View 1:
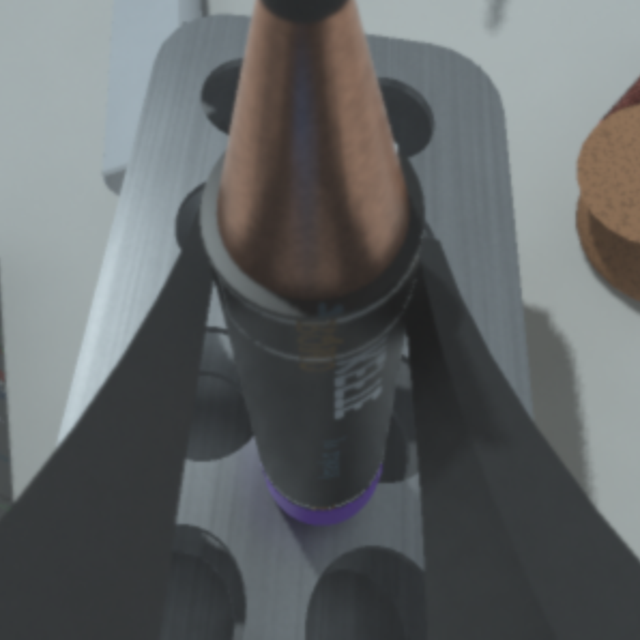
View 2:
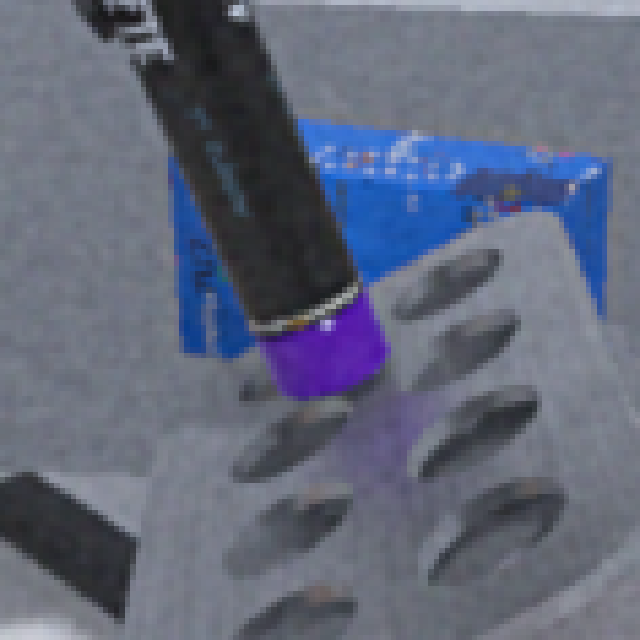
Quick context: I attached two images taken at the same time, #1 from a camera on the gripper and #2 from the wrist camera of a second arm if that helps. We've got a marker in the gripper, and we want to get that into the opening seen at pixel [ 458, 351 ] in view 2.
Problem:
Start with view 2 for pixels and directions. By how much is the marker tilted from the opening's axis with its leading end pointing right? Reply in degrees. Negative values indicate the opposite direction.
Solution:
-9
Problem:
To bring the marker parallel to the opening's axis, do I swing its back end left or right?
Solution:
left
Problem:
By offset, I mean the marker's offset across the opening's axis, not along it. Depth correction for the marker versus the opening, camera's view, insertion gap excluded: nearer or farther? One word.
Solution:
nearer
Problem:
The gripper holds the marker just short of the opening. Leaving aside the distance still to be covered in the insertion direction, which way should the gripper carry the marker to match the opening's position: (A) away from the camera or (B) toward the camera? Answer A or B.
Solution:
B
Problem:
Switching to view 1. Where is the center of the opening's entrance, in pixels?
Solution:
[206, 390]
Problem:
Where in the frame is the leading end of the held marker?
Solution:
[322, 457]
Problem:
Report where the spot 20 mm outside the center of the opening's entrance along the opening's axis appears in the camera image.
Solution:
[212, 347]
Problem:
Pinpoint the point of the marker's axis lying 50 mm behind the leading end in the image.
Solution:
[317, 338]
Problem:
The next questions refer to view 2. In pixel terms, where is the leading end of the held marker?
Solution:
[336, 372]
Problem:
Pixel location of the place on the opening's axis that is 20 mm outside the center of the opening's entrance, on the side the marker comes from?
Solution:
[390, 237]
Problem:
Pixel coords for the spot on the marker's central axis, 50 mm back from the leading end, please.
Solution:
[201, 60]
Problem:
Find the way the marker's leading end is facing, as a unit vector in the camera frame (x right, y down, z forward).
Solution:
[0.30, 0.83, 0.46]
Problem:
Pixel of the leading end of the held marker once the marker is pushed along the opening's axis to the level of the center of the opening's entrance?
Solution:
[346, 388]
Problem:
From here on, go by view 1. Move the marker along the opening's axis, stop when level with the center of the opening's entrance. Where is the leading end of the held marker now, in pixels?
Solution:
[319, 462]
